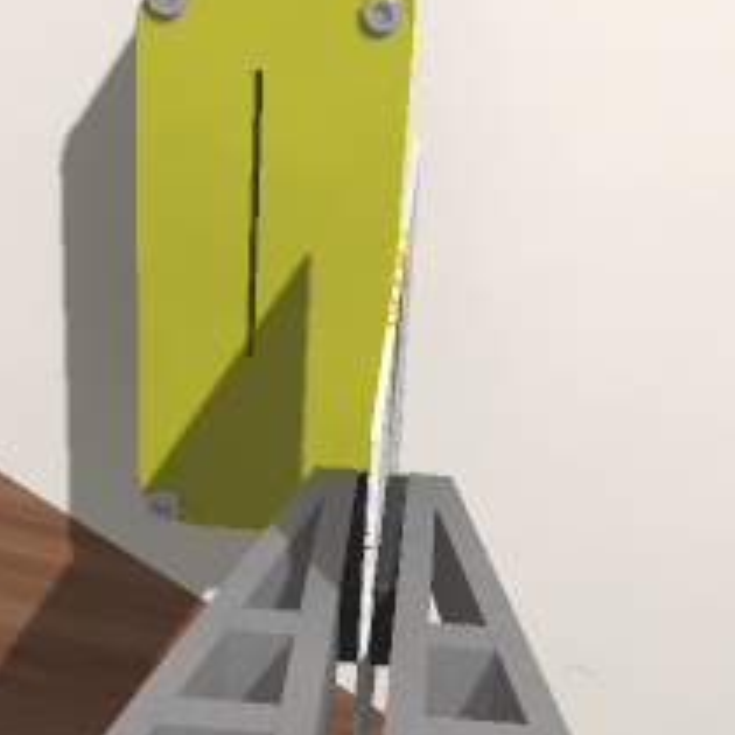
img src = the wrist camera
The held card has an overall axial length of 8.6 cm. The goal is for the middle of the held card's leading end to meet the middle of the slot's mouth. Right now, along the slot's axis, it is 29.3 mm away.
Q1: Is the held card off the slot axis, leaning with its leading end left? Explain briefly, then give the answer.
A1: Leading end at [406, 302]
50 mm back along its center line: [385, 477]
If it were straight, that would be at [400, 480]
The difference has a component of 15.4 px left
At about 8.22 px/mm, that's 15.4 / 8.22 = 1.9 mm
Its tail end leans asin(1.9 / 50) = 2° that way, so its leading end points right
So: No

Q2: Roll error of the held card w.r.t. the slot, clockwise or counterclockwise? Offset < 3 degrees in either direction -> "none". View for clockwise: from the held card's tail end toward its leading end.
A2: none

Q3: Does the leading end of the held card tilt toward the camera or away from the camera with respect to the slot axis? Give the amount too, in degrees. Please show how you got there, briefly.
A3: If it were straight, the held card would be seen about 25° from end-on
It's seen about 25° from end-on
Its tail end leans 25 - 25 = 0°
So: 0 degrees
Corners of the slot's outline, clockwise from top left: [254, 74], [262, 75], [253, 353], [245, 352]
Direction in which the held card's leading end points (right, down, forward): [0.04, -0.36, 0.93]
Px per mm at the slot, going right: 5.7
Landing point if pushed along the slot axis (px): [409, 231]
